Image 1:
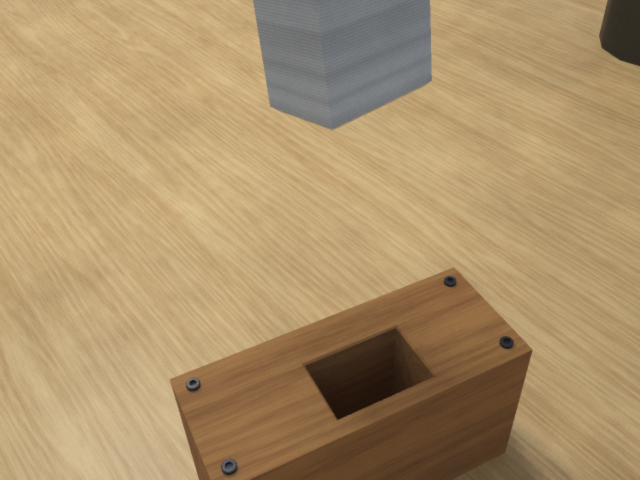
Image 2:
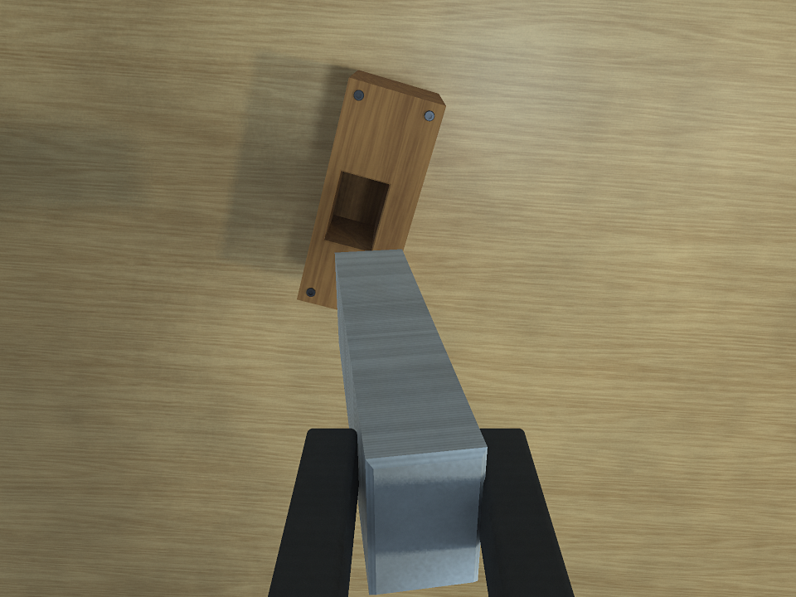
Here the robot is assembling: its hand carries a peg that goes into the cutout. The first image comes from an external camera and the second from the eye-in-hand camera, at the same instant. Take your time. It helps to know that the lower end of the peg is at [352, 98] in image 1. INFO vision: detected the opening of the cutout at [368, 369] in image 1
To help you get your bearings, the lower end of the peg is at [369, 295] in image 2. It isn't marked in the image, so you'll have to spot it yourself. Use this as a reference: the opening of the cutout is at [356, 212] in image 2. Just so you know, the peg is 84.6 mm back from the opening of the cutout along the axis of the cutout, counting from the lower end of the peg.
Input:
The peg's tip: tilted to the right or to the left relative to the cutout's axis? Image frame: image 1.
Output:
Right

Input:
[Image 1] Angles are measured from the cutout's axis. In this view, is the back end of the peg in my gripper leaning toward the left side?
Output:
Yes

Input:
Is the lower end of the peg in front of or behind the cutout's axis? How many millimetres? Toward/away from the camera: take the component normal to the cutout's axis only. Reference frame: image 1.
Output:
Behind, 9.1 mm

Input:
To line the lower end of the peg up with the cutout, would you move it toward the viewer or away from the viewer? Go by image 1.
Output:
Toward

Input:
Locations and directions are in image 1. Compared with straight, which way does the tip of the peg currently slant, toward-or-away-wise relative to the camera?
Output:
Toward the camera

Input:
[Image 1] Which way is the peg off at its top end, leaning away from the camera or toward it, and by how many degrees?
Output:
Away from the camera, 7°

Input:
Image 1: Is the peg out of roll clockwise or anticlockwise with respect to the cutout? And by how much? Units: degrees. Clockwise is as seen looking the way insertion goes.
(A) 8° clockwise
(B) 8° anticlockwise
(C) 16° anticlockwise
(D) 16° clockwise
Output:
C

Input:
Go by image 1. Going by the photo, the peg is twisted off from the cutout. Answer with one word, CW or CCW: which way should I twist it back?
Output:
CW
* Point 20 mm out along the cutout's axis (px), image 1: [369, 324]
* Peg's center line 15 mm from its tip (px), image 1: [345, 31]
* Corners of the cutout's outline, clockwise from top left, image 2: [340, 171], [389, 184], [370, 252], [324, 240]
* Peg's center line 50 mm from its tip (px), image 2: [390, 383]
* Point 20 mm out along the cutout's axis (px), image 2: [352, 226]
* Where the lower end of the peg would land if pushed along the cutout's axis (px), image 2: [378, 219]
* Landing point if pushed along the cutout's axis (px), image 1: [352, 345]
